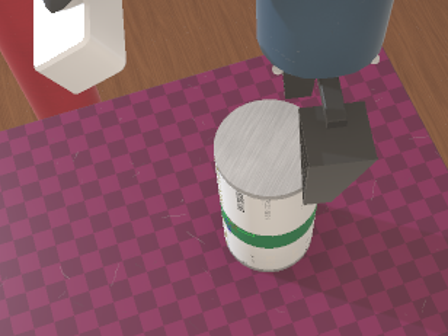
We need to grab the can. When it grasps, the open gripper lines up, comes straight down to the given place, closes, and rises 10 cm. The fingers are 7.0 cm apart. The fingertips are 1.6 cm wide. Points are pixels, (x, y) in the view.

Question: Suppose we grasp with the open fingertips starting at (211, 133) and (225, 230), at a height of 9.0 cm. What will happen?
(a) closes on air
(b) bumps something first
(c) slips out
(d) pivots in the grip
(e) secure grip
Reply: c
